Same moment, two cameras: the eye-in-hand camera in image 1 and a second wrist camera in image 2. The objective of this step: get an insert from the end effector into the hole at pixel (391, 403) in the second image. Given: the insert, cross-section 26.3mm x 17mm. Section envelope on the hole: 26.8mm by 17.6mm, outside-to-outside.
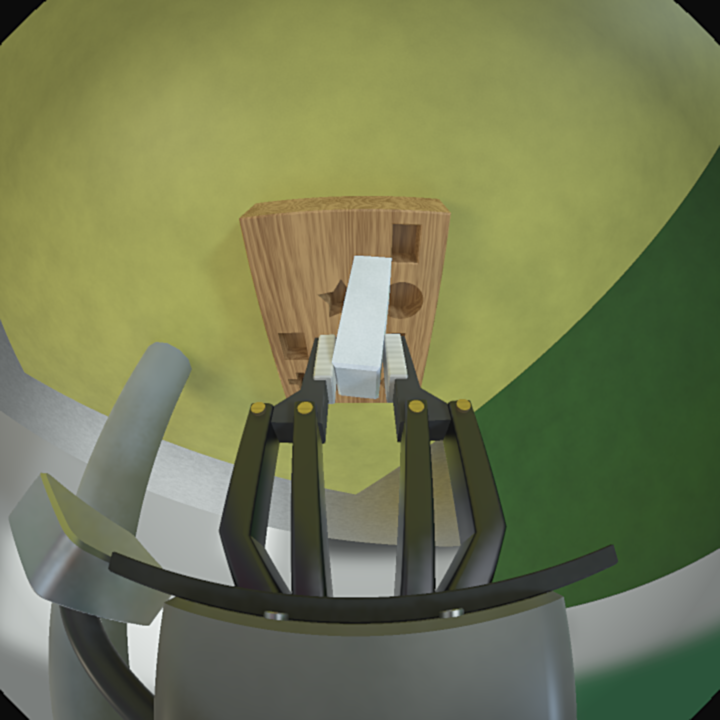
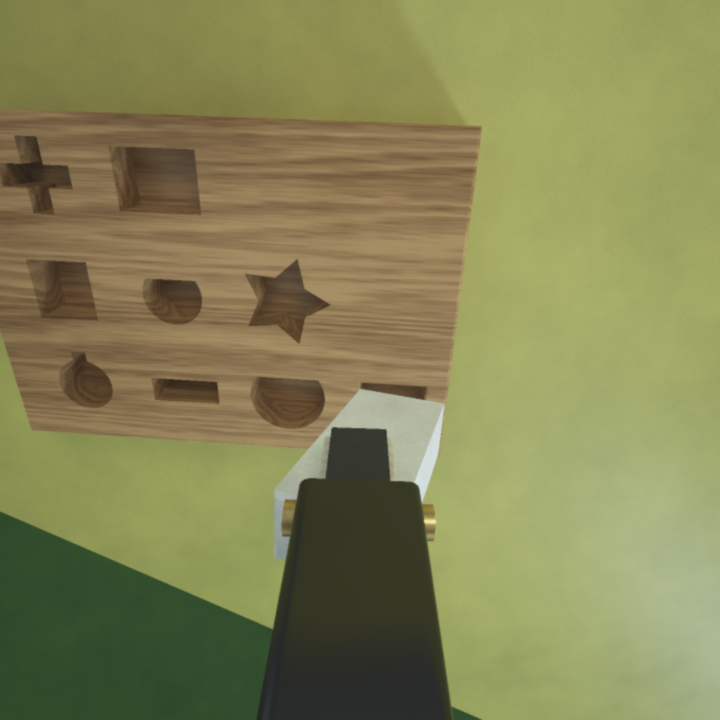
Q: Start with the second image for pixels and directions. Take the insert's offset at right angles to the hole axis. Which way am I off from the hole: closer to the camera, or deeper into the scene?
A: Closer to the camera.
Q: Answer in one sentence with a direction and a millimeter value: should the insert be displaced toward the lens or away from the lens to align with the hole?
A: It should be displaced 21.4 mm away from the lens.
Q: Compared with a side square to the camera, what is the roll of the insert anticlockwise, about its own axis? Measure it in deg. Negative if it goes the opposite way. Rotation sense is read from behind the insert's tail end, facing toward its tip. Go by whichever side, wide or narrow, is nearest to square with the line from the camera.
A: 21
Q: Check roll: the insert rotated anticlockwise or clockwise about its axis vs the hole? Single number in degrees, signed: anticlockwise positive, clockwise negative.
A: 0
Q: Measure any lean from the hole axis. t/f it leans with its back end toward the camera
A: true
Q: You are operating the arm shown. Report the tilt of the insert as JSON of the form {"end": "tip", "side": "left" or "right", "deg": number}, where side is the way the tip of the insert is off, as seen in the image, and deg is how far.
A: {"end": "tip", "side": "right", "deg": 14}
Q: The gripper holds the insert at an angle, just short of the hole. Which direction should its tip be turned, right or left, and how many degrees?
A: Left, 14 degrees
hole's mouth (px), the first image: (405, 244)
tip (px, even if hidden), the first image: (373, 275)
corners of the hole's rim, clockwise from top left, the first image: (392, 224), (421, 225), (417, 263), (391, 262)
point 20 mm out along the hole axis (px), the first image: (409, 257)
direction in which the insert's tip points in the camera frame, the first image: [0.13, -0.86, 0.49]
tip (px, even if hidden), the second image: (399, 419)
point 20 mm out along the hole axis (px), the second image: (391, 430)
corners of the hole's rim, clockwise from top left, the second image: (360, 383), (425, 387), (421, 423), (358, 419)
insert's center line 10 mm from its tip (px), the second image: (392, 433)
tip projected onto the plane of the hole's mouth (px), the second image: (399, 357)
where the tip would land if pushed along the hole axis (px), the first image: (371, 241)
